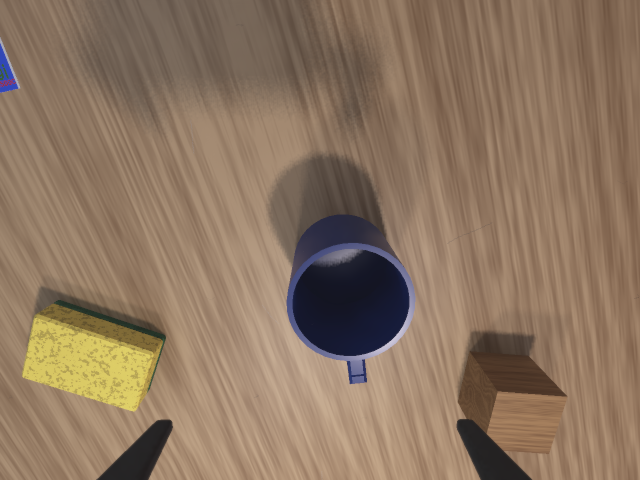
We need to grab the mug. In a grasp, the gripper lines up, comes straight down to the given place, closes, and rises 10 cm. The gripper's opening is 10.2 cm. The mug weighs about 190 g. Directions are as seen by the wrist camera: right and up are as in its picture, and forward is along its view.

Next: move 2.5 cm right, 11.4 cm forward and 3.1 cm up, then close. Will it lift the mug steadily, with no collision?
Yes

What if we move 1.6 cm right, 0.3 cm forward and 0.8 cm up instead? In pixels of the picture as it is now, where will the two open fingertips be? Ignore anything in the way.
(220, 396) and (497, 396)

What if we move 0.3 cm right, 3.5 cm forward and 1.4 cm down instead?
(210, 417) and (435, 417)

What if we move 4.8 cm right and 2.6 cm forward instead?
(310, 394) and (547, 394)

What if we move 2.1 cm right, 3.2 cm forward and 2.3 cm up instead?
(247, 336) and (476, 336)
